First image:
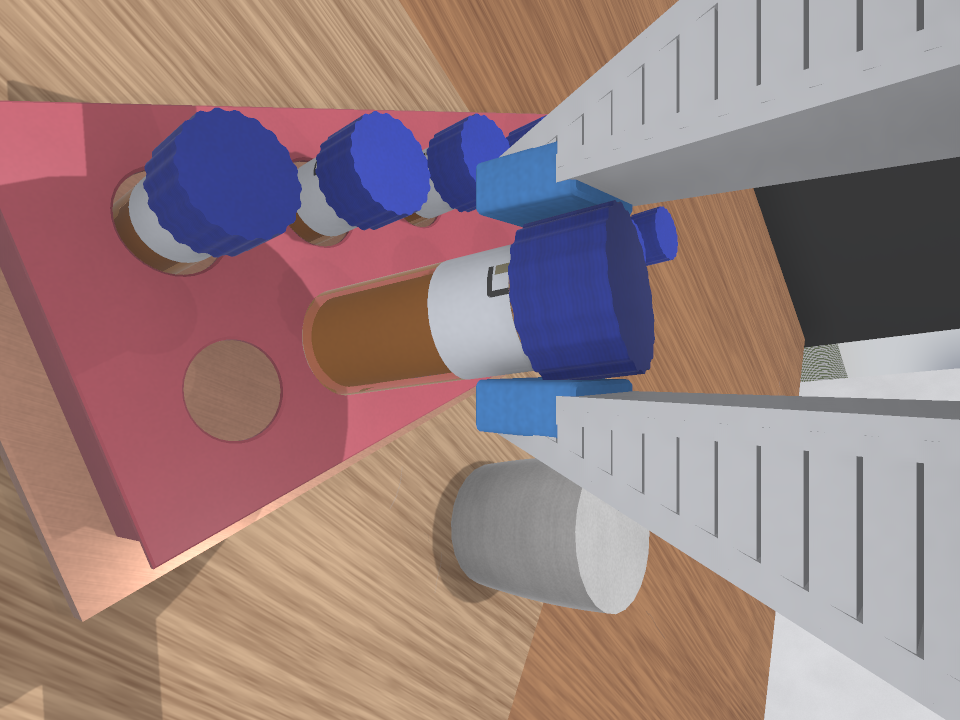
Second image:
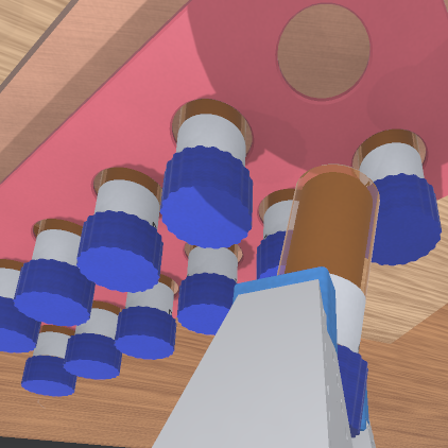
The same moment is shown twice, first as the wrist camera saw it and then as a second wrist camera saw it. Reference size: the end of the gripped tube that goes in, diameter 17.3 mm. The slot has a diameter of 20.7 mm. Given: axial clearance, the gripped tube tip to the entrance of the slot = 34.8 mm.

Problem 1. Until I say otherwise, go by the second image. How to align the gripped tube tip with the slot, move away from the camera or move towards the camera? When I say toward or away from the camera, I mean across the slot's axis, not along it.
towards
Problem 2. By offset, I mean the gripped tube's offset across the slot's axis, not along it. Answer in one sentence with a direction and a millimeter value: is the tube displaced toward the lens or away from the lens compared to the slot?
It is displaced 4.4 mm away from the lens.
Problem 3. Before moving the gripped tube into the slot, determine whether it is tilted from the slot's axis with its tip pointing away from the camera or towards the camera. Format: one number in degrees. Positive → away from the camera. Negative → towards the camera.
-3
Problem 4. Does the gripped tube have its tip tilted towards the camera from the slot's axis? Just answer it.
yes
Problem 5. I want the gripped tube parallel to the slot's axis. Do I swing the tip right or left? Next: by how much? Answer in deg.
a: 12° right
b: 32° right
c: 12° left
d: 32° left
c
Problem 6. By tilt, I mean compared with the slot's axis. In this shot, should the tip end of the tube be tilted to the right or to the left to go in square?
It should be tilted to the left.
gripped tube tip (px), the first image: (337, 343)
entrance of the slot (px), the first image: (237, 389)
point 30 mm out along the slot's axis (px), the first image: (323, 373)
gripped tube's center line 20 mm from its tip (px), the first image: (440, 323)
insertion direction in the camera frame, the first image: [-0.75, 0.12, 0.65]
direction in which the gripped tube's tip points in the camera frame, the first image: [-0.87, 0.13, 0.48]
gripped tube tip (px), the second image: (337, 193)
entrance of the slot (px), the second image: (323, 58)
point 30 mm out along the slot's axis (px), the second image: (330, 158)
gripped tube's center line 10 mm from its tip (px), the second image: (330, 235)
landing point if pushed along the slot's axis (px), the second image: (329, 77)
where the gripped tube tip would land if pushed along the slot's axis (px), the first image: (235, 367)
